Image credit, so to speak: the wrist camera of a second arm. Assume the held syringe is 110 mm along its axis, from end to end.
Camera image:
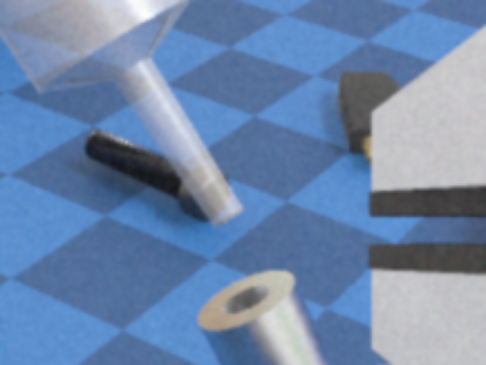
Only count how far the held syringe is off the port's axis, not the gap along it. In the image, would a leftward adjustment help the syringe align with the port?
Yes

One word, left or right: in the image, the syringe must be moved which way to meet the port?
left

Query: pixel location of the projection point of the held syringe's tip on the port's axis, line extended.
(207, 220)

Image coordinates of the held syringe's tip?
(228, 217)

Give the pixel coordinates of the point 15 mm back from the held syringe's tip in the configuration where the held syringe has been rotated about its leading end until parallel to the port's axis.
(172, 101)

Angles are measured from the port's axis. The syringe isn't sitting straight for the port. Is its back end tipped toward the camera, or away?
Away

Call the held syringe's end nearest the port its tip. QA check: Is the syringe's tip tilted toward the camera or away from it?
The tip is tilted 13° toward the camera.

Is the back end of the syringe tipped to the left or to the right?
left

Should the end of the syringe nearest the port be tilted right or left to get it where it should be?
left

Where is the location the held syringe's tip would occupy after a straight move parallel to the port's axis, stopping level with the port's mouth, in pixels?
(267, 297)

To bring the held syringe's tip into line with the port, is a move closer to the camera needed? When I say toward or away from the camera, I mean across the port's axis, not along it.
No

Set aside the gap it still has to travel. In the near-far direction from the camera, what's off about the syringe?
It's too near the camera.

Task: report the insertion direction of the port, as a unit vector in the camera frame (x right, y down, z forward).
[0.36, 0.85, 0.38]

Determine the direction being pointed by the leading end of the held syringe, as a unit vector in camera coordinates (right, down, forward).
[0.52, 0.83, 0.18]

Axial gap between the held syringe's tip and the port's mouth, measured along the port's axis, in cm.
1.11 cm

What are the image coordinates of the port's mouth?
(246, 299)
